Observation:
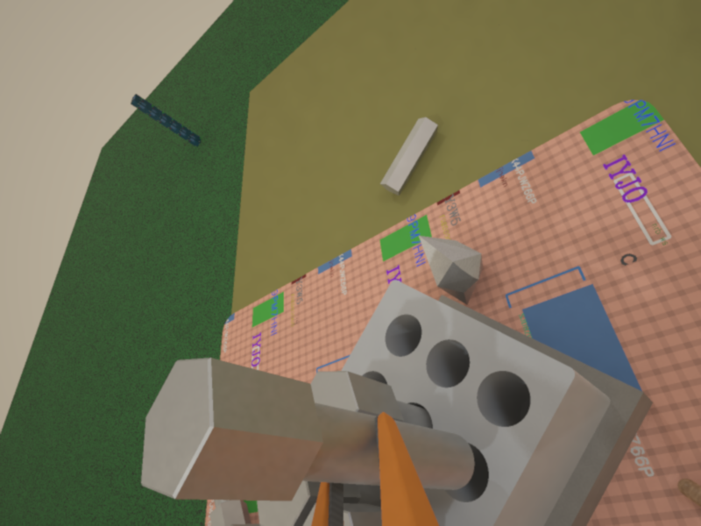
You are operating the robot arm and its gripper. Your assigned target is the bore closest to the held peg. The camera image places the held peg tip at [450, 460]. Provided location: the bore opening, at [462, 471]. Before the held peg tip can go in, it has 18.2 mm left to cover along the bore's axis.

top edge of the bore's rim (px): [463, 441]
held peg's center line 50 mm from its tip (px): [357, 447]
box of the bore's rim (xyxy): [438, 441, 488, 502]
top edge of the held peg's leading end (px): [451, 433]
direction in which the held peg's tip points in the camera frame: [0.68, 0.37, 0.64]
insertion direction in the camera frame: [0.63, 0.38, 0.67]
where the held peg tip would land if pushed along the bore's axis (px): [472, 464]
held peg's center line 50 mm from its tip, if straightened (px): [365, 446]
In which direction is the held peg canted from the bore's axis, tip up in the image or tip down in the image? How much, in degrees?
up, 0.5 degrees
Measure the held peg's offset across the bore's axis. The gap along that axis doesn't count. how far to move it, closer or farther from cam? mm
farther, 4.3 mm
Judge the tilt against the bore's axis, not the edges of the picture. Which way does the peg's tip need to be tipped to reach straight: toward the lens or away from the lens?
Away from the lens, by 3.3°.
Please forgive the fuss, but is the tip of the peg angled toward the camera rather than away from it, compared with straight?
Yes
